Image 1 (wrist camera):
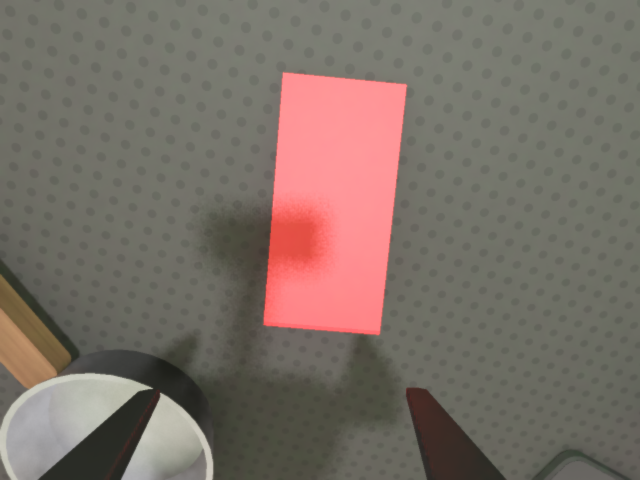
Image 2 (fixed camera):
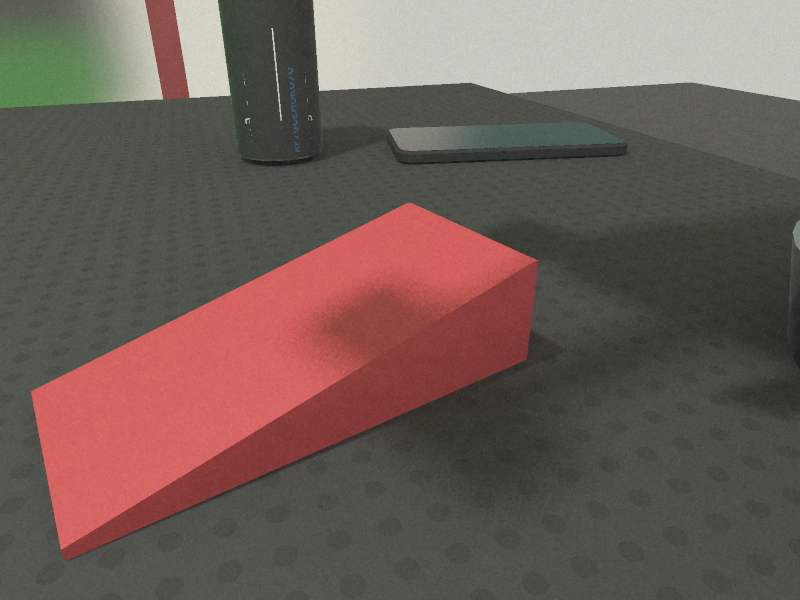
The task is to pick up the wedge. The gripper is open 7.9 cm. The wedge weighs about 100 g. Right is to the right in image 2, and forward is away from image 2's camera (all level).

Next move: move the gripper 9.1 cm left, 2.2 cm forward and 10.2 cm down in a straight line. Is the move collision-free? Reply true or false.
false
